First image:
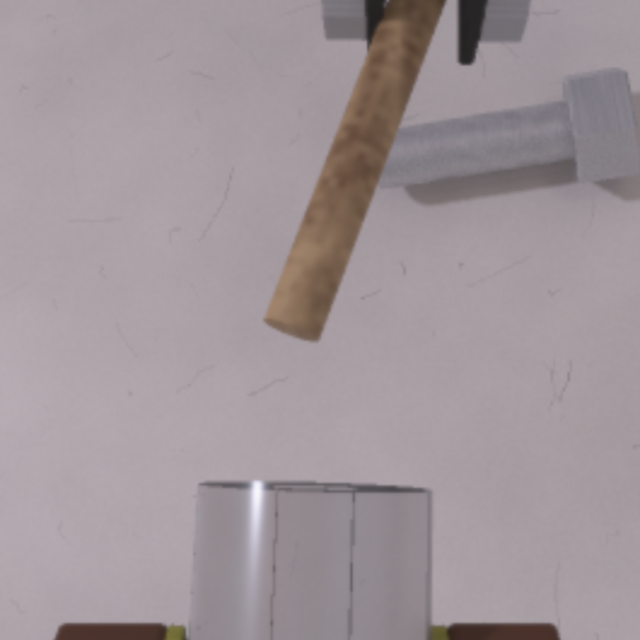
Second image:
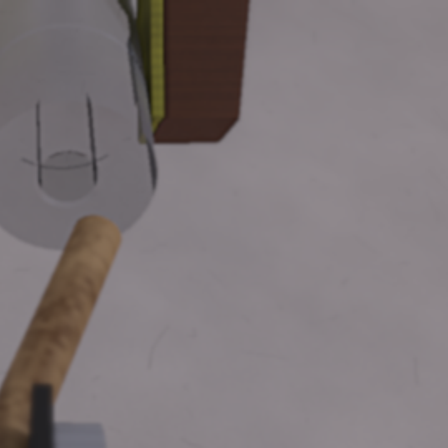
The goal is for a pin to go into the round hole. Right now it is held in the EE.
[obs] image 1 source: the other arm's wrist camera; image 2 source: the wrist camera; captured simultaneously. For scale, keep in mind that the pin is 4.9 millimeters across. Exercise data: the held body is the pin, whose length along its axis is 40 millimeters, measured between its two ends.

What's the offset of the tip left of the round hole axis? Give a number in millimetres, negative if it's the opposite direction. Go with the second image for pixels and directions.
-2.6
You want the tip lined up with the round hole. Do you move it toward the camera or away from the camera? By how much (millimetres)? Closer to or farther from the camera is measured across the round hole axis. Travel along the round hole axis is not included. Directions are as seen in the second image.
Away, 2.1 mm
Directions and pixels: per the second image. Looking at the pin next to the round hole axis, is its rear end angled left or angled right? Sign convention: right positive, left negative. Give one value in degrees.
-18
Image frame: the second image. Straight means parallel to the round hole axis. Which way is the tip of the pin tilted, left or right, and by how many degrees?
Right, 18 degrees
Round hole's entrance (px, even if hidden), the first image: x=315, y=487
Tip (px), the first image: x=291, y=330
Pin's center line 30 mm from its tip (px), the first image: x=410, y=19
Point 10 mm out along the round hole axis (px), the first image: x=320, y=365
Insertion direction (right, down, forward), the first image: [-0.03, 0.97, -0.24]
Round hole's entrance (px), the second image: x=67, y=180
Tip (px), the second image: x=97, y=235
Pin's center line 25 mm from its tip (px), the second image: x=18, y=416
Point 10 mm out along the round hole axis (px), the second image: x=71, y=239
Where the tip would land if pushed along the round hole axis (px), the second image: x=91, y=161
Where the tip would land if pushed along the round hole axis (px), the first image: x=284, y=485
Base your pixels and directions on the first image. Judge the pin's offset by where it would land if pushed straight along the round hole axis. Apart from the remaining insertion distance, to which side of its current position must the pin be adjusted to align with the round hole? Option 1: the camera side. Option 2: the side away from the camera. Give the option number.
2
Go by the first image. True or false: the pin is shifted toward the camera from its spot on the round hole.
True
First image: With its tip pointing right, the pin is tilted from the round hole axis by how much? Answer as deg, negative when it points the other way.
-18
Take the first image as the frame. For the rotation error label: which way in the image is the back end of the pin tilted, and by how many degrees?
Right, 18°
